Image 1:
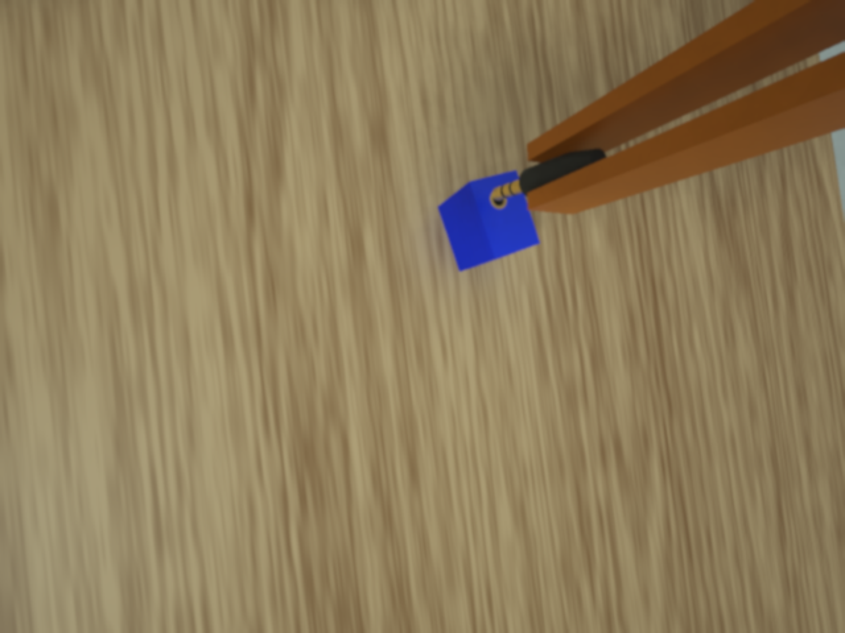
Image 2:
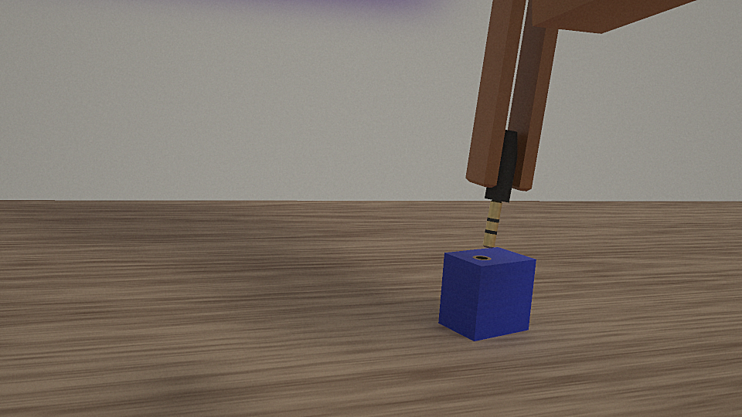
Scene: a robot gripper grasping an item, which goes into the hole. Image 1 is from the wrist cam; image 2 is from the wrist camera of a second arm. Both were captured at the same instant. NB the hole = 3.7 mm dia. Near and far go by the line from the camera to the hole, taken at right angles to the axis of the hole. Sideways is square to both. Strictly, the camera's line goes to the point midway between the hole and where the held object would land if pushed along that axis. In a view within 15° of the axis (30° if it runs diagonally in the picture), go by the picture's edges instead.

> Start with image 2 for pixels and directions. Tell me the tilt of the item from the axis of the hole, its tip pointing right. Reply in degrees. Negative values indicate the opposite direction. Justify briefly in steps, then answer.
Tip at (488, 247)
30 mm back along its center line: (506, 146)
If it were straight, that would be at (498, 145)
The difference has a component of 8.7 px right
At about 3.55 px/mm, that's 8.7 / 3.55 = 2.5 mm
Its back end leans asin(2.5 / 30) = 5° that way, so its tip points left
=> -5
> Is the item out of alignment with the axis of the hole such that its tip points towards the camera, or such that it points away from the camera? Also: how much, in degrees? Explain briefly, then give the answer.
If it were straight, the item would be seen about 77° from end-on
It's seen about 85° from end-on
Its back end leans 85 - 77 = 8° away from the camera, so its tip points towards the camera
=> towards, 8°
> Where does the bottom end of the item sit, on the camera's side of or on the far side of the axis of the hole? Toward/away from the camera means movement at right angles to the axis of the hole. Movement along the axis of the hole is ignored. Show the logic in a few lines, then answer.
Image 2: tip at (488, 247), hole at (481, 258)
Image 1: tip at (496, 194), hole at (498, 199)
Let g be the gap along the axis, d the offset away from image 2's camera, and s the offset to the right in image 2
s ≈ 1.5 mm
In image 2 it looks 3.2 mm out along the axis: 0.97 g + 0.23 d = 3.2
In image 1 it looks -1.5 mm across the axis (down is positive): 0.85 d + 0.53 s = -1.5
Solving: g = 3.9 mm, d = -2.7 mm
=> camera's side
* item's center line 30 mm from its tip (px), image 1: (581, 166)
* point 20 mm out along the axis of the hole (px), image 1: (542, 172)
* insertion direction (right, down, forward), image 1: [-0.36, 0.07, 0.93]
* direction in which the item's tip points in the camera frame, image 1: [-0.44, -0.06, 0.90]
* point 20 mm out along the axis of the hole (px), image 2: (488, 191)
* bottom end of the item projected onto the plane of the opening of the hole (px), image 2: (486, 260)
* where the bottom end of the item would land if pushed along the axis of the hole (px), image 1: (488, 199)
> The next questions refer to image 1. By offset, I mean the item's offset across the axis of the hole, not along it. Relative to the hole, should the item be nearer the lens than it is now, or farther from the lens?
Farther
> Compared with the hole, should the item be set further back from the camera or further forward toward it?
Further back
